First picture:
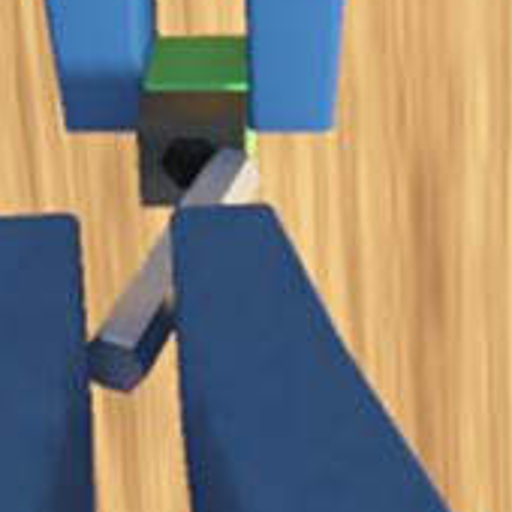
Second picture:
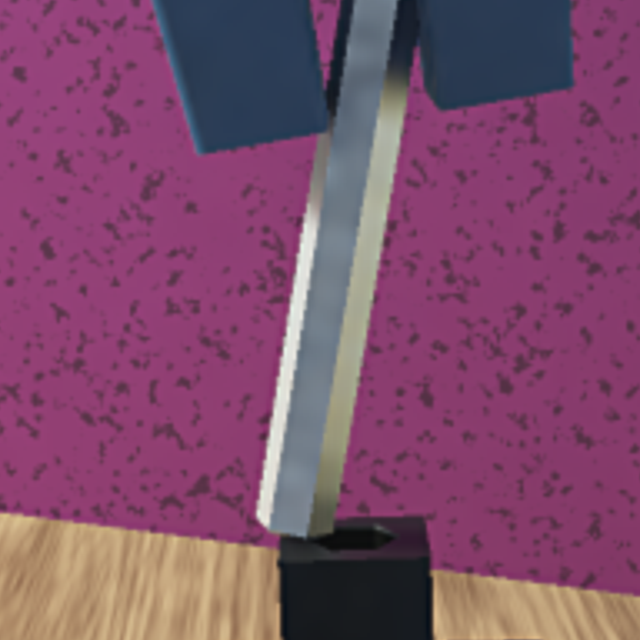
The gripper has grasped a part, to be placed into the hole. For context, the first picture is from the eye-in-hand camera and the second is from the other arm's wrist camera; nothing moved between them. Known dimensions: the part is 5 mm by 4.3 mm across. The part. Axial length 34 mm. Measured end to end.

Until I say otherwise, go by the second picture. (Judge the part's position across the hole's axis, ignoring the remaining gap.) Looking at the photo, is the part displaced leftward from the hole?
Yes

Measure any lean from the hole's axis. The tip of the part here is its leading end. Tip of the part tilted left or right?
Left

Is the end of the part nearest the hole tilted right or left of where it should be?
left

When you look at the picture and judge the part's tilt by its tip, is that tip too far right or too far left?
The tip is too far left.
